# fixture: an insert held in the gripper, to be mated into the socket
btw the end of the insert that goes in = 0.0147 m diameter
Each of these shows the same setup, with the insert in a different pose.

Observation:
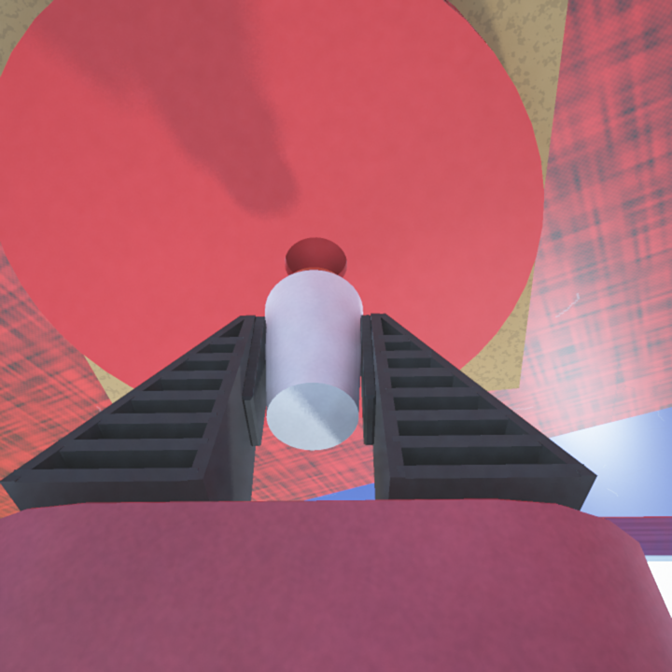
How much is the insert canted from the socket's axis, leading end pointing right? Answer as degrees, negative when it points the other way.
-1
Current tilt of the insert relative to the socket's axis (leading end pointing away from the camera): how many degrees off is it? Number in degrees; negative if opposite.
6

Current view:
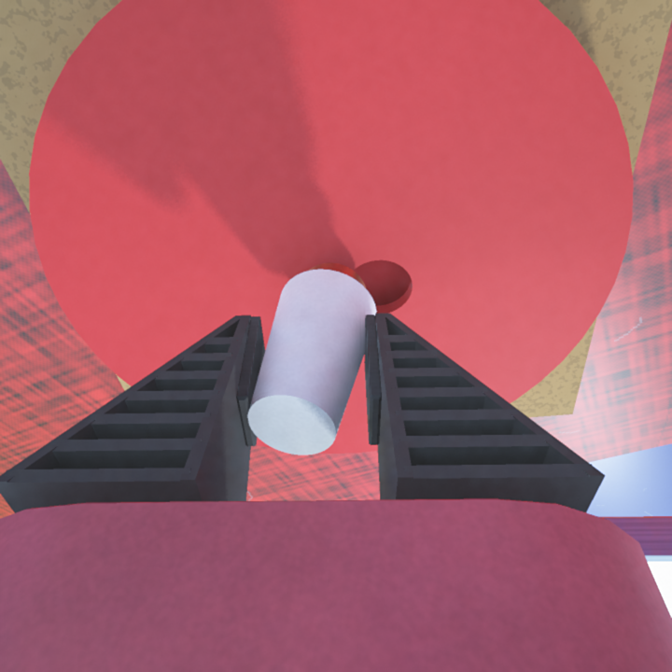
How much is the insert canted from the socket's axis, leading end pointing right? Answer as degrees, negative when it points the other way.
10
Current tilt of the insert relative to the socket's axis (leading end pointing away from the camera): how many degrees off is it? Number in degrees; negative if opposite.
1

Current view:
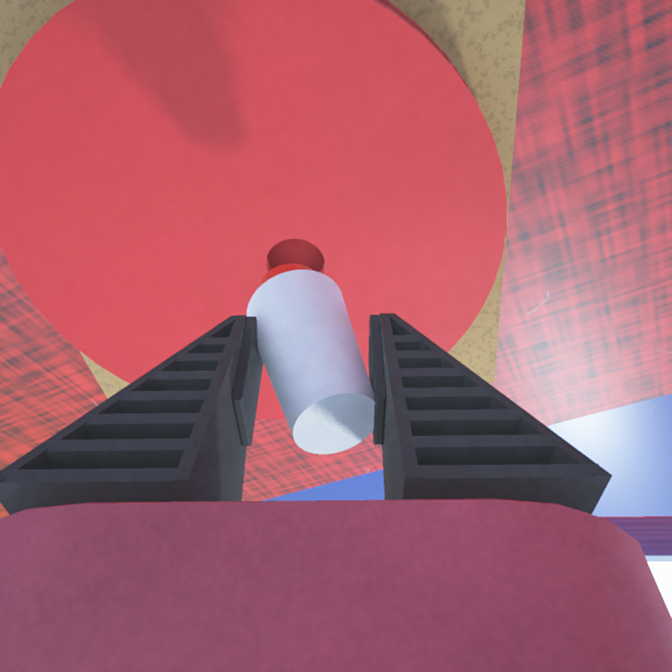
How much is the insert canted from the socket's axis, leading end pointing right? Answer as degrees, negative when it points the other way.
-16

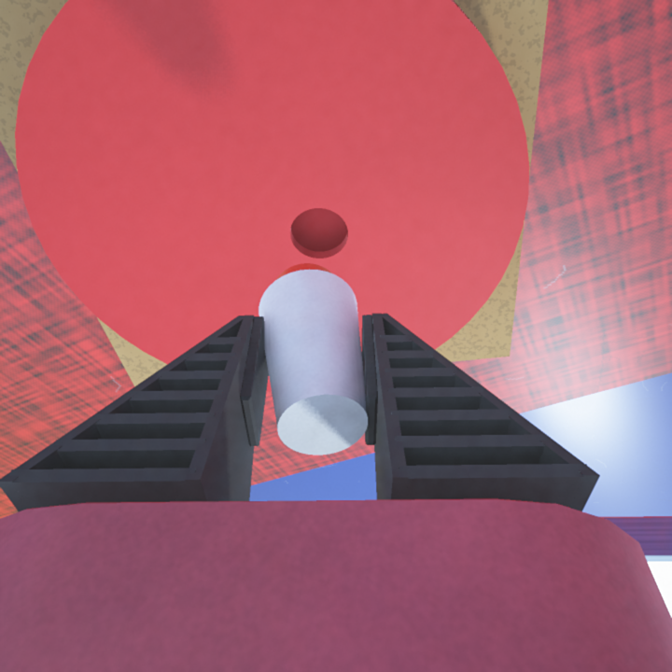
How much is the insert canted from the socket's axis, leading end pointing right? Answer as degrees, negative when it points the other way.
-6
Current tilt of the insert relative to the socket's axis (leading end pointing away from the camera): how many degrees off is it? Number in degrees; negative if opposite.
2

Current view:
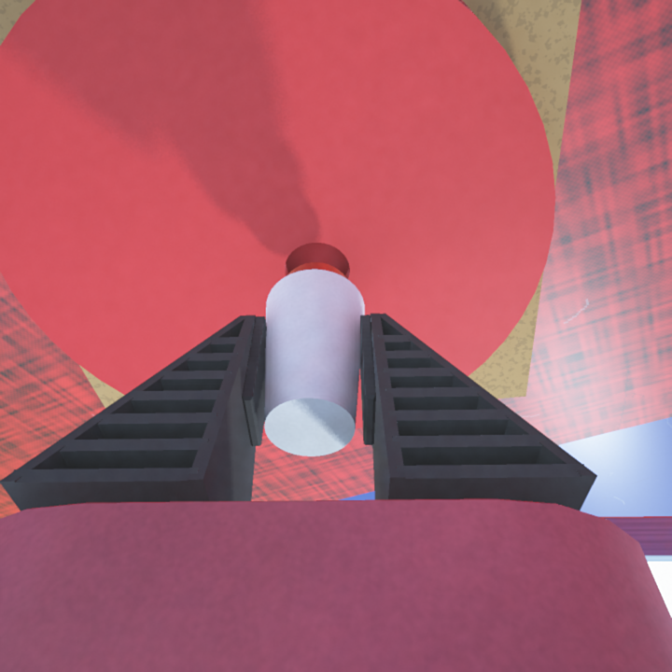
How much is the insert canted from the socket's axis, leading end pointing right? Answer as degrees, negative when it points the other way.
0
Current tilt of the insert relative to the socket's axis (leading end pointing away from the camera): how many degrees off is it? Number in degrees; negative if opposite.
0

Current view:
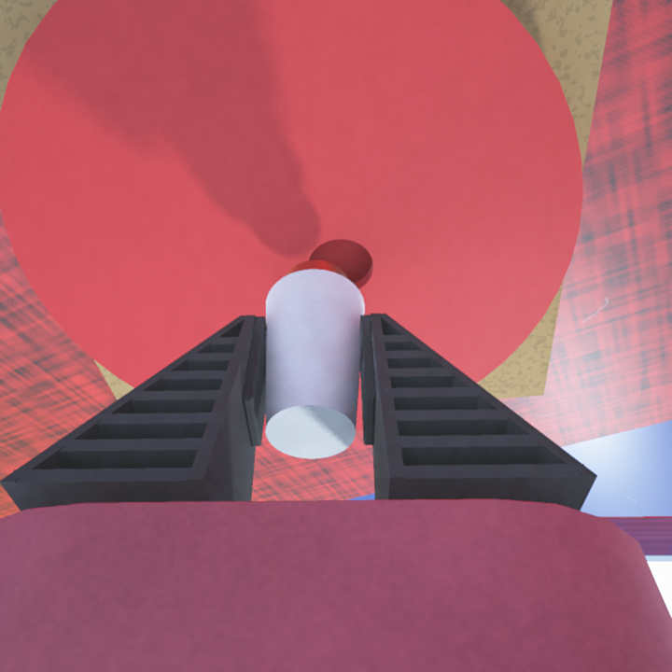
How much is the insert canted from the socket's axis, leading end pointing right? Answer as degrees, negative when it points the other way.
0
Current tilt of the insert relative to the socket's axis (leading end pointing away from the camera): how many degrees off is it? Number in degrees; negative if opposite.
-3
